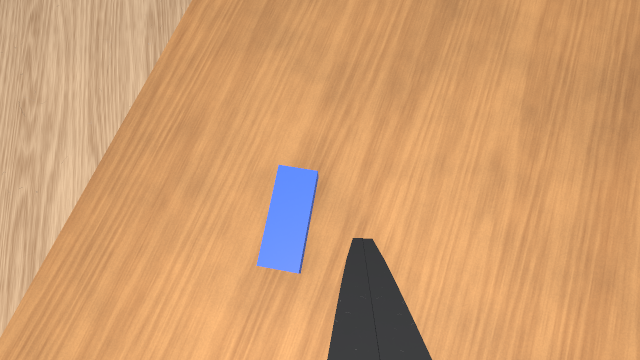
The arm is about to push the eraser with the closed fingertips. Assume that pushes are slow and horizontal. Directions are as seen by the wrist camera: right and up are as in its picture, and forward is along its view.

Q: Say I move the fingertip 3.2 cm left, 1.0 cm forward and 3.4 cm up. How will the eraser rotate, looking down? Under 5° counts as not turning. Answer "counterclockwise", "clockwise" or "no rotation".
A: counterclockwise
